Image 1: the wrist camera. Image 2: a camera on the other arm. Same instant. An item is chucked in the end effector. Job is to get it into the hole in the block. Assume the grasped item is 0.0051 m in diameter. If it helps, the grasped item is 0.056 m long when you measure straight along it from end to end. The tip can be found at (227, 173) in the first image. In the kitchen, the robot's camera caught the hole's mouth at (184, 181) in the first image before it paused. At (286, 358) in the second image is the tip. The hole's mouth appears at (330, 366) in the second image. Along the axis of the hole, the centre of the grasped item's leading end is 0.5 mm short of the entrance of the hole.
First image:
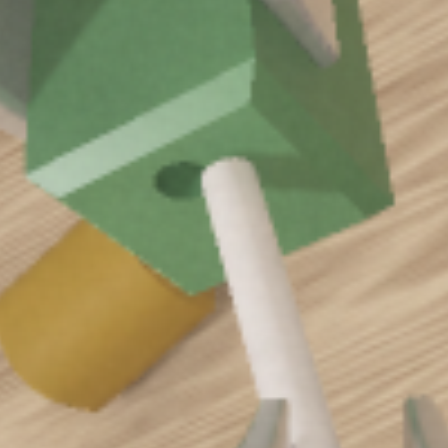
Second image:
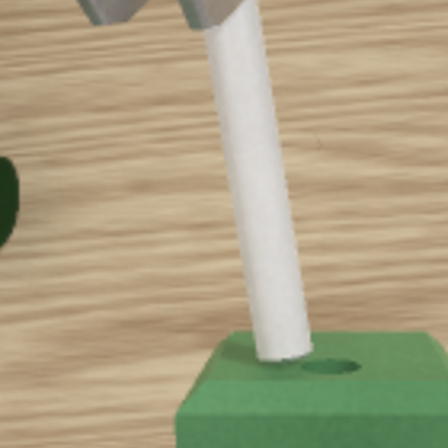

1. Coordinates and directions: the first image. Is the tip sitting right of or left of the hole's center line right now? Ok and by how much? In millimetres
right, 4 mm
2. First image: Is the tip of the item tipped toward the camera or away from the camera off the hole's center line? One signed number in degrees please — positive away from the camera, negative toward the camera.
+2
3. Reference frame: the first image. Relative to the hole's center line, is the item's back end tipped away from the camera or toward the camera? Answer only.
toward
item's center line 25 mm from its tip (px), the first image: (294, 406)
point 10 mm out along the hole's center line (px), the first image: (187, 270)
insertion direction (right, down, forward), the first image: [-0.11, -0.81, 0.58]
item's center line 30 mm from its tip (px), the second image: (231, 22)
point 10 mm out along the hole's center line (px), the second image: (330, 257)
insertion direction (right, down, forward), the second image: [0.00, 0.98, 0.21]
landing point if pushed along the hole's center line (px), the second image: (286, 363)
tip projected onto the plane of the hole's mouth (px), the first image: (227, 169)
